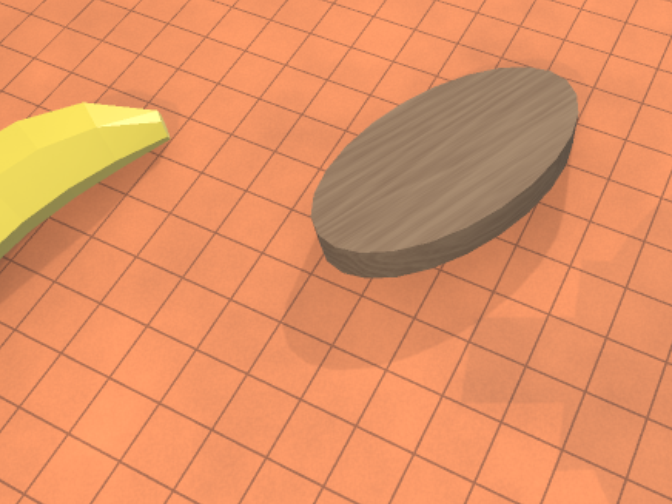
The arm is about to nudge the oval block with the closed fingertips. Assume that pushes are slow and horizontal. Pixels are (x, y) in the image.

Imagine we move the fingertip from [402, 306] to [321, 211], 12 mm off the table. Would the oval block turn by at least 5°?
Yes
